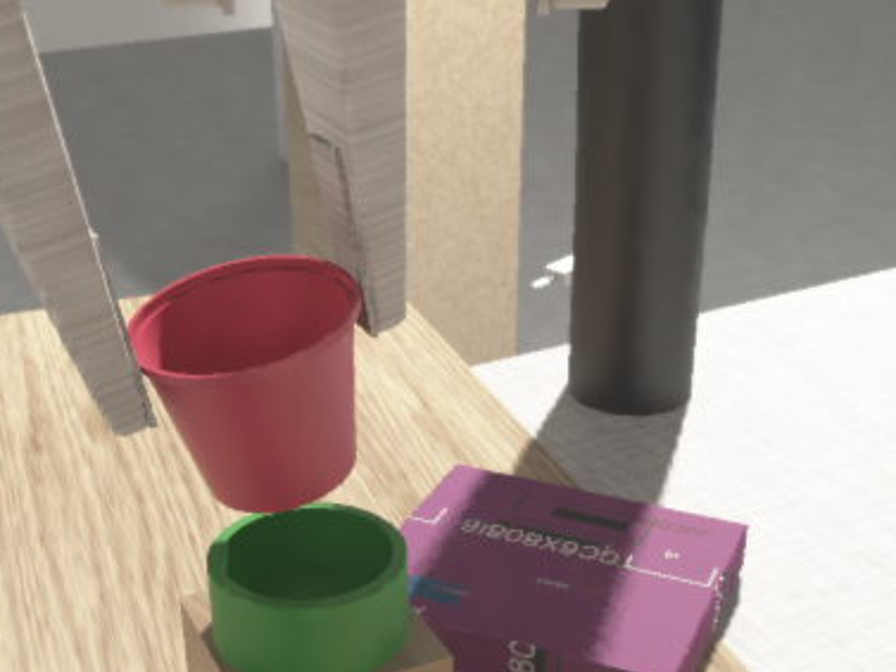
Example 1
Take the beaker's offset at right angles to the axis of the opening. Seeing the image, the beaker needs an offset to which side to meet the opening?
The right
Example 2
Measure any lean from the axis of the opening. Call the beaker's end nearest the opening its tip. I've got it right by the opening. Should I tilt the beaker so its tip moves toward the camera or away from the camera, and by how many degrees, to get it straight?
Tip toward the camera, 6°
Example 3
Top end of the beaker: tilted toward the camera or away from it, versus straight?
Toward
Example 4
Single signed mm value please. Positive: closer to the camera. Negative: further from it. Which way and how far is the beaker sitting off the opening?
-9.0
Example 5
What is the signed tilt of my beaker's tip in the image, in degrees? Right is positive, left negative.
9°
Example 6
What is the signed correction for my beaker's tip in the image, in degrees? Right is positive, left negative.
-9°
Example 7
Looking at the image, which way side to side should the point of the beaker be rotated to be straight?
Left
